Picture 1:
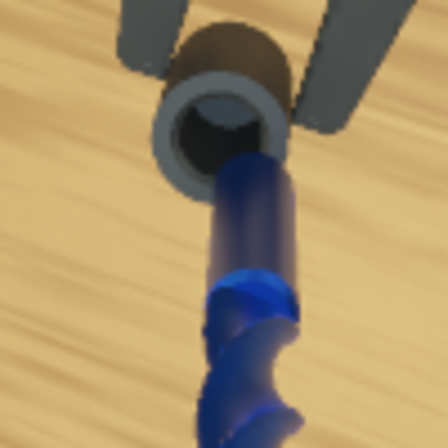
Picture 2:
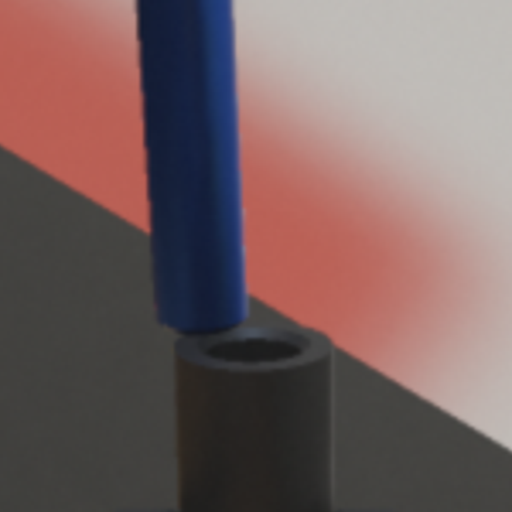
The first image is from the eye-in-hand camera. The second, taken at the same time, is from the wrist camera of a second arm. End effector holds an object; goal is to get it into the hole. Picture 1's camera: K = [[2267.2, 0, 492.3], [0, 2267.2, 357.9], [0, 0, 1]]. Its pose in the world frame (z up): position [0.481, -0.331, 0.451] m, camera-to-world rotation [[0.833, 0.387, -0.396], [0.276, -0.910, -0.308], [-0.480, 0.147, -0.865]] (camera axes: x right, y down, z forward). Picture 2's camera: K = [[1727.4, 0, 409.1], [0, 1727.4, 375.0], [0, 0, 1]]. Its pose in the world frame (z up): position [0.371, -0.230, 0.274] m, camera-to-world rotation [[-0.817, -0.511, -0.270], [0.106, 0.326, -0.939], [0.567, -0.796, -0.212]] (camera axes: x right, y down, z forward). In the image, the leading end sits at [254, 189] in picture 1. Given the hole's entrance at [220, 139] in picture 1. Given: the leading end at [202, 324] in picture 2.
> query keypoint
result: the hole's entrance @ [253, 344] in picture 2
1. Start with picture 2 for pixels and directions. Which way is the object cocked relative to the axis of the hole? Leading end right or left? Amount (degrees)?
right, 1°

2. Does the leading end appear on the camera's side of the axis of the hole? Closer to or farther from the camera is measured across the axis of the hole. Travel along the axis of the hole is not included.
no

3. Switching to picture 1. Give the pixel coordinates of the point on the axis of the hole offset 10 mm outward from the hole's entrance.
[216, 161]

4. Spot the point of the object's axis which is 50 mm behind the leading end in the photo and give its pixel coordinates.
[251, 327]

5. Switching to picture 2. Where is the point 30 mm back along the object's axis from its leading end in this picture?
[186, 34]

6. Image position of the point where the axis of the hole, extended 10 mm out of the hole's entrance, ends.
[252, 249]

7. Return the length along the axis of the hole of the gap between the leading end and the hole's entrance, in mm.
0.8 mm

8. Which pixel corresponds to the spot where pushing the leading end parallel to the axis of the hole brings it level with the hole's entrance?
[202, 331]

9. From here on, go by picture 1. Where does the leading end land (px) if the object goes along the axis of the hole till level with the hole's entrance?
[254, 187]

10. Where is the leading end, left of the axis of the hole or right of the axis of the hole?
right

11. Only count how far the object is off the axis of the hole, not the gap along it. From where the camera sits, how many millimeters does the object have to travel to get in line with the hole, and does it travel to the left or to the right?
4.8 mm, to the left

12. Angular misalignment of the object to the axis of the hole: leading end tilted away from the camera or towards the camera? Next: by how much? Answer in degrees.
0°
